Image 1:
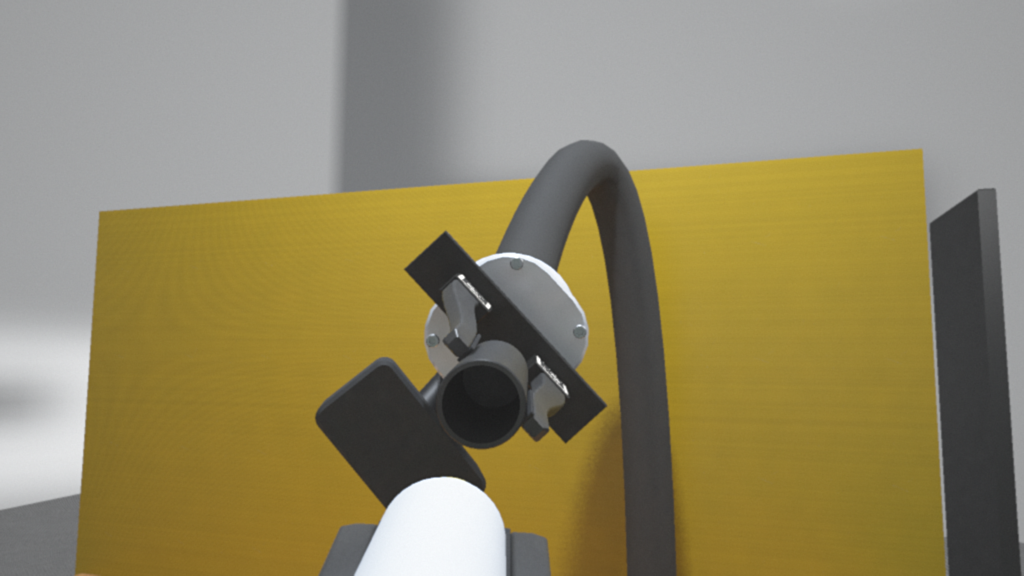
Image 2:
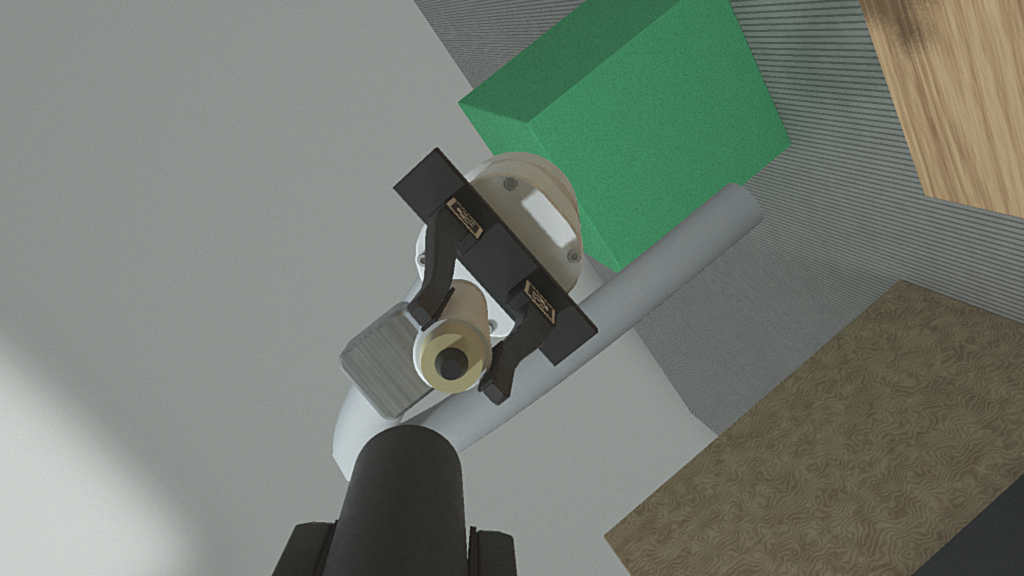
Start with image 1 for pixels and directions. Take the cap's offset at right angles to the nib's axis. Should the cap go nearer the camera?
No
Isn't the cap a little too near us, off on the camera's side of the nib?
Yes
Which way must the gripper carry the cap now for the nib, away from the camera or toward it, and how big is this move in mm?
Away from the camera, 12.4 mm.
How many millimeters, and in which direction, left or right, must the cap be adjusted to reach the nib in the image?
2.1 mm, left
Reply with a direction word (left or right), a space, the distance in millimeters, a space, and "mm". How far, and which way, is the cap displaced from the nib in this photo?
right 2.1 mm
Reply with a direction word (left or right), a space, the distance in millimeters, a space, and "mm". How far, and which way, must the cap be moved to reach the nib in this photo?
left 2.1 mm
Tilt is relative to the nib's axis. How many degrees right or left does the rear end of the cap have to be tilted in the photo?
2.9° left.
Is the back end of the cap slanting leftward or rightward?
It slants rightward.
